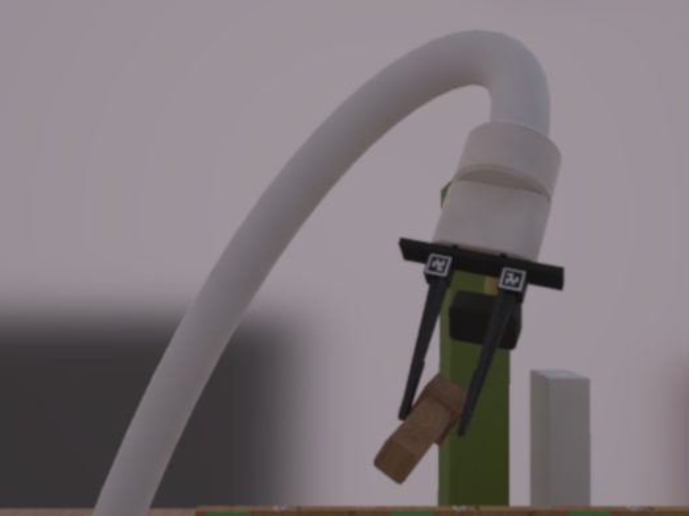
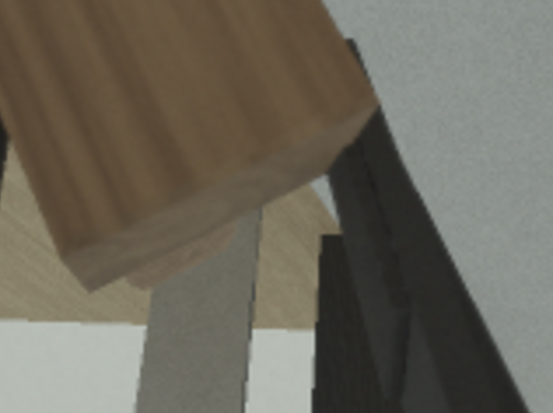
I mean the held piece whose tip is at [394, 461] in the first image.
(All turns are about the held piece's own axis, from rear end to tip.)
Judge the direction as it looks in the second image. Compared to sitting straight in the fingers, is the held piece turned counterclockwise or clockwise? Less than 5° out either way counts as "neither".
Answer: Counterclockwise

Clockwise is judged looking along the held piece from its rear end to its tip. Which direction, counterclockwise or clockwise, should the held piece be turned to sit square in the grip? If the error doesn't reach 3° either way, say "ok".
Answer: Clockwise

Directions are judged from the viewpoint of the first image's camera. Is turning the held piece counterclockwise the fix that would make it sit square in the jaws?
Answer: Yes

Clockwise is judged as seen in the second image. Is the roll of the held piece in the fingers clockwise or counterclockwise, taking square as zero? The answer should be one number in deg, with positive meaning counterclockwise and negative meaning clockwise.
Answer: 23
